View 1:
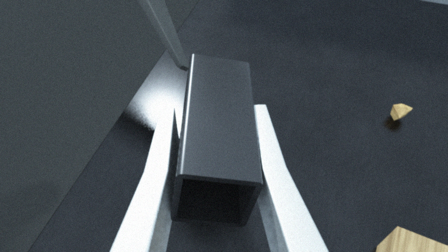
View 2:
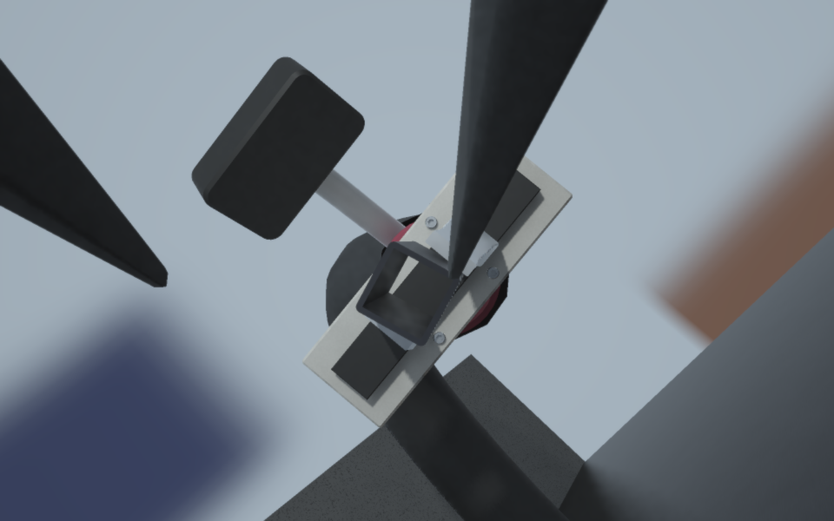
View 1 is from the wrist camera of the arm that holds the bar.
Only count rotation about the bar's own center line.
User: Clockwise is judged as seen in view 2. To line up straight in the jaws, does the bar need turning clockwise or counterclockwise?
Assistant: Clockwise

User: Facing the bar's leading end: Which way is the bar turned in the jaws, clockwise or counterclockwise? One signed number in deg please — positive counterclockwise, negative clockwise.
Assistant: 11

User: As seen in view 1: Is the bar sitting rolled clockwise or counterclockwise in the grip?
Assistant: Clockwise

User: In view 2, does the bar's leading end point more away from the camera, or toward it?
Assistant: Toward

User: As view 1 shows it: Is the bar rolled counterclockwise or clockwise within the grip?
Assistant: Clockwise
